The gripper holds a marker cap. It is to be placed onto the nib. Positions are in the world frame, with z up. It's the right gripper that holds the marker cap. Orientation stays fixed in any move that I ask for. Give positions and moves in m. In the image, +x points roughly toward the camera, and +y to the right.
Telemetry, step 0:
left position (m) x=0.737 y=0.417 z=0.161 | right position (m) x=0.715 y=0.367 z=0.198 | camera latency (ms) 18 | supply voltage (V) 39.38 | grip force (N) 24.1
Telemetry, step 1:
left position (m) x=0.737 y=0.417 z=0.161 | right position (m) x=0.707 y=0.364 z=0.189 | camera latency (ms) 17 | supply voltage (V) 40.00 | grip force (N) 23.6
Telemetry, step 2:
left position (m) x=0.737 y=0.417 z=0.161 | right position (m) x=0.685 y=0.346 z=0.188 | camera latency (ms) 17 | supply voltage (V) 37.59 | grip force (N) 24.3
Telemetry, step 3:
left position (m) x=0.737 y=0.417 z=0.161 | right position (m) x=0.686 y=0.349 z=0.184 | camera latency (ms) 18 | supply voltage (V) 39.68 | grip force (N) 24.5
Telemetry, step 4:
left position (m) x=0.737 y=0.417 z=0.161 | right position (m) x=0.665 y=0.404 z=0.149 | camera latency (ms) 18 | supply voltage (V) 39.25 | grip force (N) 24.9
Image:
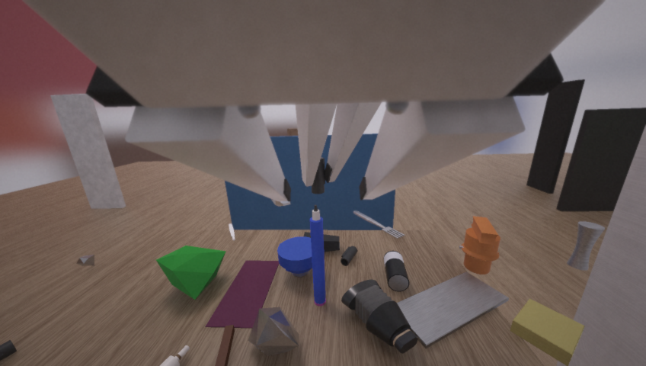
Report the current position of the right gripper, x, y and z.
x=0.665 y=0.404 z=0.149
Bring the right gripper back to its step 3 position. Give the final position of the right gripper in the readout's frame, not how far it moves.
x=0.686 y=0.349 z=0.184
